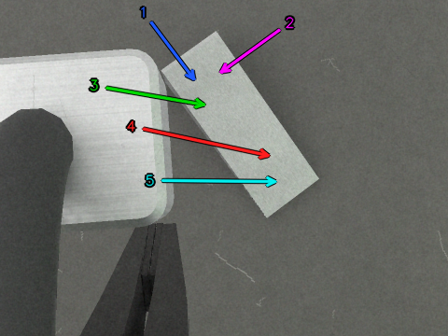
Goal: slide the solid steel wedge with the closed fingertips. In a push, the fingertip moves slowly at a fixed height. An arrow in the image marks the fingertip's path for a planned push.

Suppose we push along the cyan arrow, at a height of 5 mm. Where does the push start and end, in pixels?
From (162, 180) to (274, 181)

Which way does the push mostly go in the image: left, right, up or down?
right

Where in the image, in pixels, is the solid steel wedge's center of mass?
(227, 109)

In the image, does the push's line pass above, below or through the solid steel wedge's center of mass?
Below it

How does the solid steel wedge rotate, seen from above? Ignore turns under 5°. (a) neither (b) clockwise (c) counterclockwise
c
